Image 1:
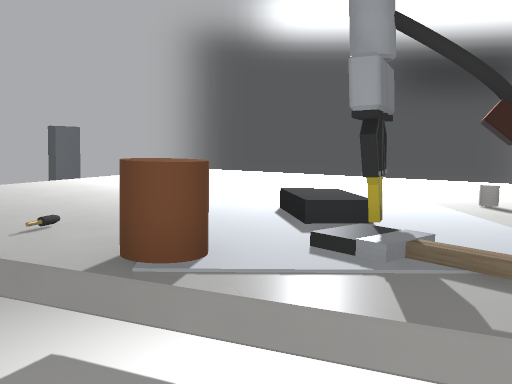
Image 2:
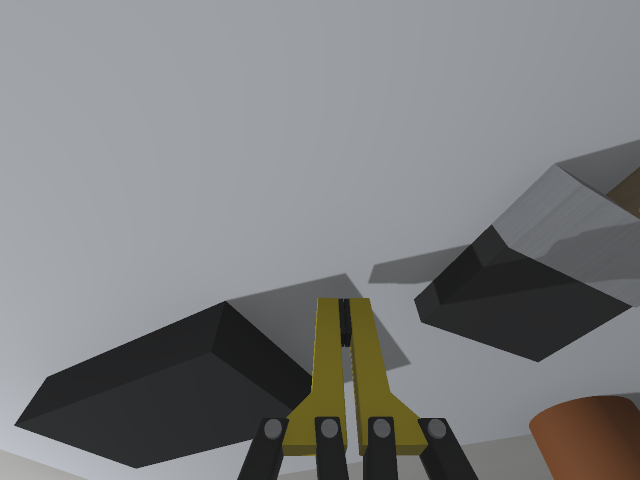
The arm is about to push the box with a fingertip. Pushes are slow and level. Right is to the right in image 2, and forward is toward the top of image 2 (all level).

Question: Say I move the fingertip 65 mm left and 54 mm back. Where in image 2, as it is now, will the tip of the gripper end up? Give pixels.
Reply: [206, 378]

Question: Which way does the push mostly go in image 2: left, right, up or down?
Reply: left

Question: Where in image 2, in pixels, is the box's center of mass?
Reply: [172, 399]

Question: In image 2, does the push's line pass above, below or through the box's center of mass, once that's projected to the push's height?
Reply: Through it

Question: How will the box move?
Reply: It slides along with almost no turn.
